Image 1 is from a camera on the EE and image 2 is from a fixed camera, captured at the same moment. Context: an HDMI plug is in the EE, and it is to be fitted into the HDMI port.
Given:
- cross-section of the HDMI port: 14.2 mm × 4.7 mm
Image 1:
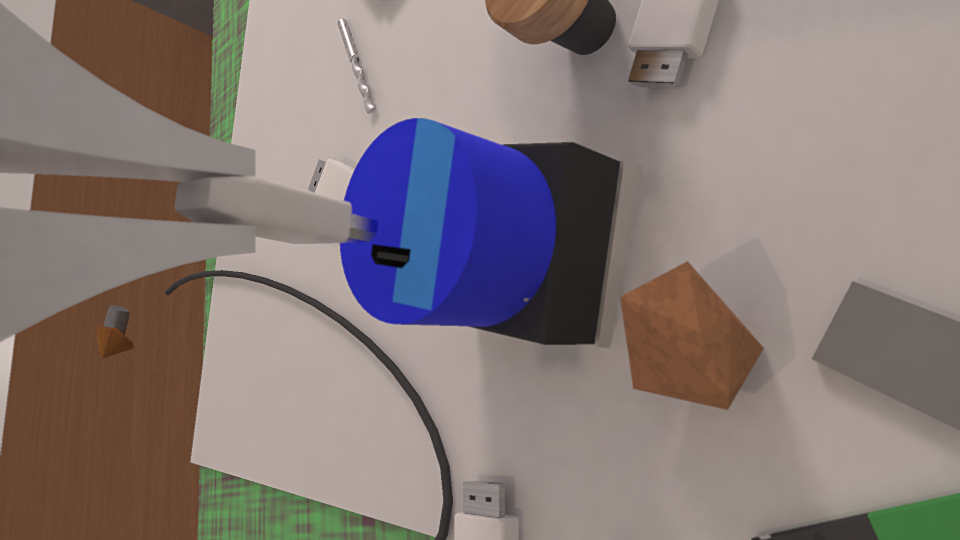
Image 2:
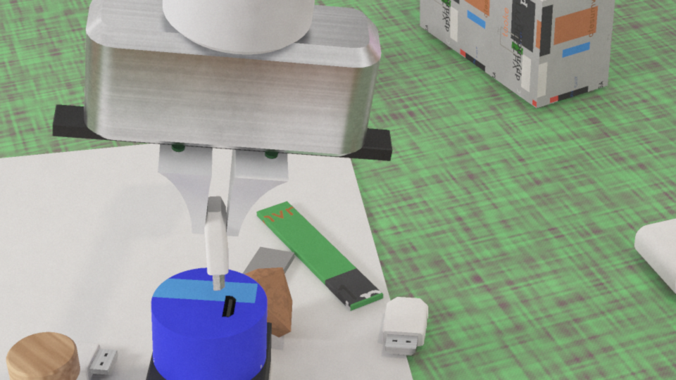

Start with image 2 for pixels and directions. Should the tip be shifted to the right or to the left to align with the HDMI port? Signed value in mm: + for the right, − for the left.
+4.1
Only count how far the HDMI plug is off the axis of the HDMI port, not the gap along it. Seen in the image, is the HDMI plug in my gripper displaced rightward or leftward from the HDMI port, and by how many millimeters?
Leftward, 4.1 mm
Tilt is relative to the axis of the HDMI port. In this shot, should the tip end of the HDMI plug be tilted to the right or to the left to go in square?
It should be tilted to the left.
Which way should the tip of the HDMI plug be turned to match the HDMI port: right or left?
Left
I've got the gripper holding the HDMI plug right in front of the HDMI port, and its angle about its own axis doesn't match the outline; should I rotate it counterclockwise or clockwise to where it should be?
Rotate it 6° clockwise.
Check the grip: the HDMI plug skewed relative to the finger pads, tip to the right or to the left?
Right
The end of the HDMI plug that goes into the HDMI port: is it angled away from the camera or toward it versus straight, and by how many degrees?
Toward the camera, 3°
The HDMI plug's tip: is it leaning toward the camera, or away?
toward
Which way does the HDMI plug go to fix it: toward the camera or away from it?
Toward the camera, 2.1 mm.
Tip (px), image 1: [356, 232]
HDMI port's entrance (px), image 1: [389, 256]
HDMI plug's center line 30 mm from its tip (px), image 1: [226, 202]
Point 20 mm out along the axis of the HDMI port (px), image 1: [315, 246]
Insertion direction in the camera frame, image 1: [0.67, 0.08, 0.74]
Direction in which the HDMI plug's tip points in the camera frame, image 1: [0.63, 0.13, 0.76]
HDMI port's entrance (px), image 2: [229, 306]
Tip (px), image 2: [219, 281]
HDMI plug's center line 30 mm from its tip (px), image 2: [215, 217]
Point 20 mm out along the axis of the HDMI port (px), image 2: [229, 266]
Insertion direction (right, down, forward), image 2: [-0.05, 0.84, 0.54]
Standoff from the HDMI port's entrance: 11.4 mm
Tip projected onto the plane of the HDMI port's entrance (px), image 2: [219, 303]
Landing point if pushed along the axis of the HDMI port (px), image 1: [396, 238]
